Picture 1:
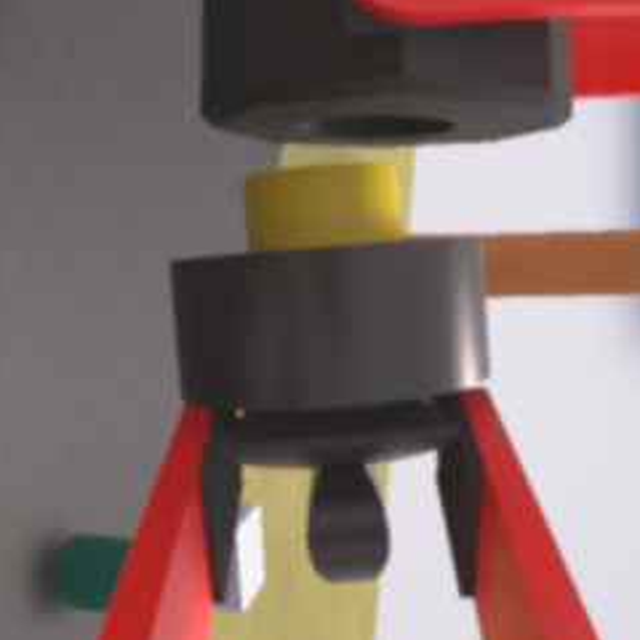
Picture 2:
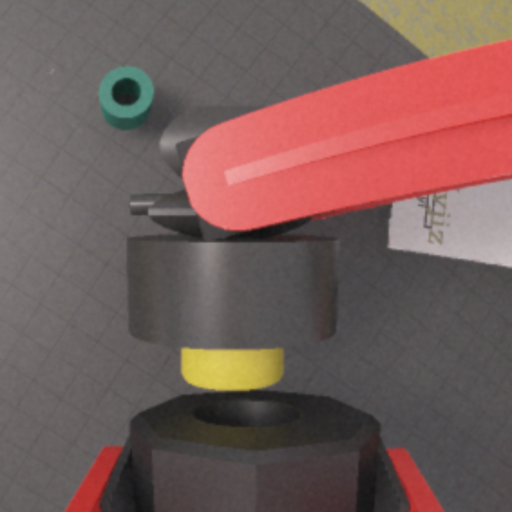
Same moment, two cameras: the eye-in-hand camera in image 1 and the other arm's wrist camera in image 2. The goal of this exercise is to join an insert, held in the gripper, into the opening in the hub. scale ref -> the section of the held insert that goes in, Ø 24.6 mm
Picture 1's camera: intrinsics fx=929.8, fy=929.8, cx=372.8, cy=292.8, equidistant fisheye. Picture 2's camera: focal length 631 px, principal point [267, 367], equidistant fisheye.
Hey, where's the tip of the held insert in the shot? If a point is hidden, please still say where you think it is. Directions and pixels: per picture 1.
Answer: [319, 172]
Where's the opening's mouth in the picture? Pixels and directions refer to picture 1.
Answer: [374, 128]
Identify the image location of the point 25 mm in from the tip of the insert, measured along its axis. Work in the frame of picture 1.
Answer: [331, 329]
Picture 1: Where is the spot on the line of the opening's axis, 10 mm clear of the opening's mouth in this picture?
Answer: [375, 191]
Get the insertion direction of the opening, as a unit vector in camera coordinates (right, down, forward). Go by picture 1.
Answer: [-0.01, -1.00, -0.03]
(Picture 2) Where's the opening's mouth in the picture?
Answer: [246, 412]
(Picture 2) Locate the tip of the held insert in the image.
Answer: [232, 376]
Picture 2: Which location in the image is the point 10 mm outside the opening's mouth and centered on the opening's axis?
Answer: [246, 369]
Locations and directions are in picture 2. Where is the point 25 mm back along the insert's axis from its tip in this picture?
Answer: [232, 274]
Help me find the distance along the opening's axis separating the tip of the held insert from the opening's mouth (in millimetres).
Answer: 6.6
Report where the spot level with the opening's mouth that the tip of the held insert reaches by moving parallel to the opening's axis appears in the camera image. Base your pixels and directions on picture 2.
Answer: [232, 402]
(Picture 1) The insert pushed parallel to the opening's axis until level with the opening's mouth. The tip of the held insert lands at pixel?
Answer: [319, 131]
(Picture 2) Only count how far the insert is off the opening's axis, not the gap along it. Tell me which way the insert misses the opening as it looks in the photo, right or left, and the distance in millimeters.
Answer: Left, 3.3 millimeters
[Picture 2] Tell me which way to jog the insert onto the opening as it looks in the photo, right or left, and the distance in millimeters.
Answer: Right, 3.3 millimeters
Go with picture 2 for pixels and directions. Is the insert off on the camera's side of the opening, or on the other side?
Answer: the other side
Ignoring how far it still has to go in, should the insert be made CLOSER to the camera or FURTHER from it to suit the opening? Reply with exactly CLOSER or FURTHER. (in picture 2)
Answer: CLOSER
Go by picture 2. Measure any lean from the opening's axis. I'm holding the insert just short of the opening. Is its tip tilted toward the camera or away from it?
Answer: Away from the camera.
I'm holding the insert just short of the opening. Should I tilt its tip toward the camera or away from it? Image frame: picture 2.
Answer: Toward the camera.
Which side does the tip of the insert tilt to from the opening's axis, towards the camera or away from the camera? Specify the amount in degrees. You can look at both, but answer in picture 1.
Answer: 0 degrees
